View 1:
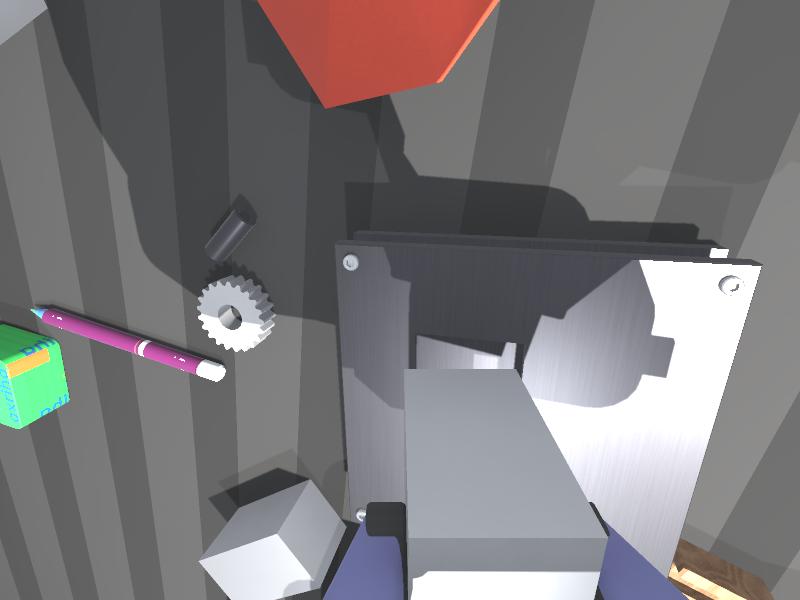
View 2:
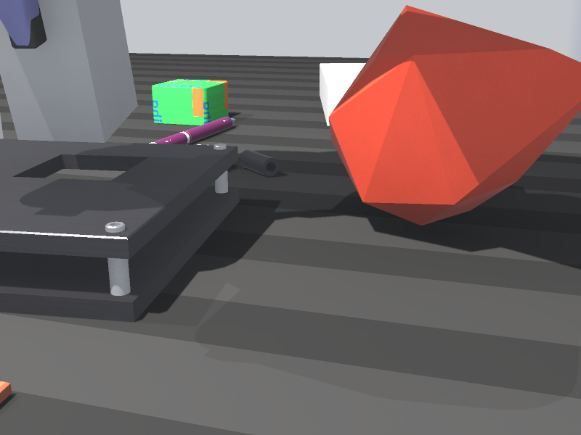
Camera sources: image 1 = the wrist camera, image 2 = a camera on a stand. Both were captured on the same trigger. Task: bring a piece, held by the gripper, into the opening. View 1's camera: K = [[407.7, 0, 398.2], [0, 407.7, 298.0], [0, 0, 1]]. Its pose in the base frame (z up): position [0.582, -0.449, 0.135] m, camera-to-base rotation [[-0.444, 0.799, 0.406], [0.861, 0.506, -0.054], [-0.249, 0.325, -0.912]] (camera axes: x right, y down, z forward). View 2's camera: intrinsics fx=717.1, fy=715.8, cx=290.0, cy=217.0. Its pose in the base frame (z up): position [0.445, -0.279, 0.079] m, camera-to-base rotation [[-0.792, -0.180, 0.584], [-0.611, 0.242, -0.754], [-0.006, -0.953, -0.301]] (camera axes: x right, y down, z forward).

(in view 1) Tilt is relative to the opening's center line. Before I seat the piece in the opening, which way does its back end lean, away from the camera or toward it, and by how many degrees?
Toward the camera, by 2 degrees.
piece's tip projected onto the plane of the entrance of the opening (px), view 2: (84, 166)
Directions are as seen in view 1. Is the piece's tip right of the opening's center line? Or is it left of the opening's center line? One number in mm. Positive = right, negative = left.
-0.3
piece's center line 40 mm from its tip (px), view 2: (54, 2)
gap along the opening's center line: 15.3 mm
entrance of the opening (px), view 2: (84, 166)
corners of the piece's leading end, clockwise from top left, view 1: (404, 368), (515, 368), (506, 459), (403, 459)
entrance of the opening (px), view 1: (464, 387)
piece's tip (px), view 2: (80, 121)
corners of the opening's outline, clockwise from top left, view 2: (12, 176), (61, 154), (149, 157), (110, 180)
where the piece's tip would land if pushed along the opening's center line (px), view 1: (463, 387)
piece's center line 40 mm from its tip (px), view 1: (486, 546)
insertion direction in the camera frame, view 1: [0.25, -0.33, 0.91]
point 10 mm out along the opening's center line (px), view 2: (81, 137)
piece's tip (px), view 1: (457, 416)
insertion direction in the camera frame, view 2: [0.01, 0.95, 0.30]
